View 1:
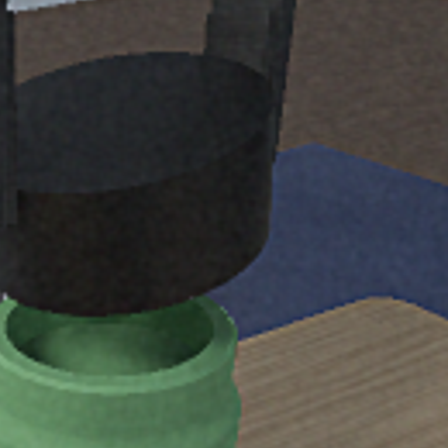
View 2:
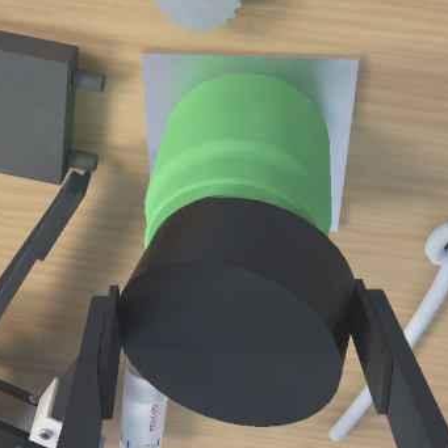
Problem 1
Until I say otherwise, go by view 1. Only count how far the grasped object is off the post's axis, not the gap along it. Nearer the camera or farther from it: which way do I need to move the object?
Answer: Nearer the camera.

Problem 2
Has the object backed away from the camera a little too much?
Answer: Yes

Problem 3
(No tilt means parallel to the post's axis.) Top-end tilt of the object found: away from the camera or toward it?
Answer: The top end is tilted 8° toward the camera.

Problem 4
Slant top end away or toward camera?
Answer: away

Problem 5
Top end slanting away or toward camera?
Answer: toward

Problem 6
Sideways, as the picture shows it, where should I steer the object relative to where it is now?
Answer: Further left

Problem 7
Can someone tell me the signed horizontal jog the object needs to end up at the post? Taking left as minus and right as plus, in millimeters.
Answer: -2 mm

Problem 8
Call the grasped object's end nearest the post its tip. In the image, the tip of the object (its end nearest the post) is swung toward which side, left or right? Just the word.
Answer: right
